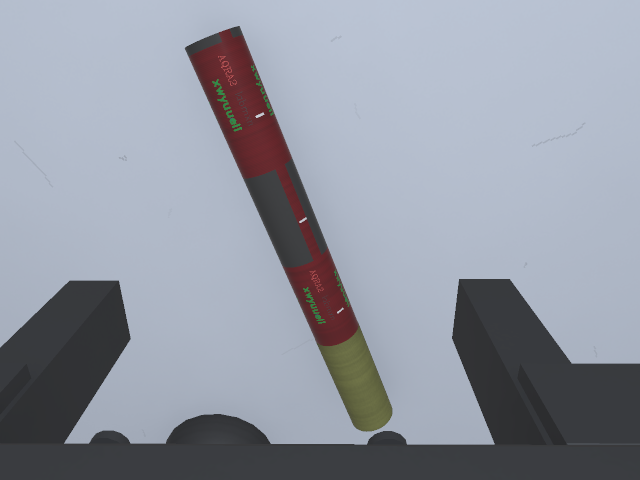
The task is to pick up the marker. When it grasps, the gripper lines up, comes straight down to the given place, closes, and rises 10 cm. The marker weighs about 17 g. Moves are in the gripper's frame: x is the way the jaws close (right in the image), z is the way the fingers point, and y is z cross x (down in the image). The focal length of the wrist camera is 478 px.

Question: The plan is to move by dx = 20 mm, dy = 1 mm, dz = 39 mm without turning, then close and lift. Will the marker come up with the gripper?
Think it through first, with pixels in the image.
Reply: Open fingertips: [232, 248] and [485, 247]
Their height above the table: 5 mm
Way in: clear.
The fingers overlap it by 11 mm from their tips.
Width at the pads: 18 mm
Once gripped, the pads press on it head-on.
Weight: about 17 g
Center of mass: [305, 258], 2 mm horizontally from the middle of where it's gripped
The pads can hold that.
Answer: Yes
